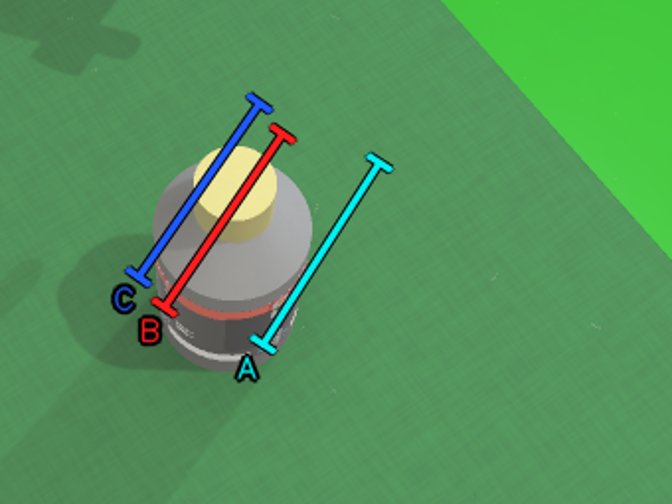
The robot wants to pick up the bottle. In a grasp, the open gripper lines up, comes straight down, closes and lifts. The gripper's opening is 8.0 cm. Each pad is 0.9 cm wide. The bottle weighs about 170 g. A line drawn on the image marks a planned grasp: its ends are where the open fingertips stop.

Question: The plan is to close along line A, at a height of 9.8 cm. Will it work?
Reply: No
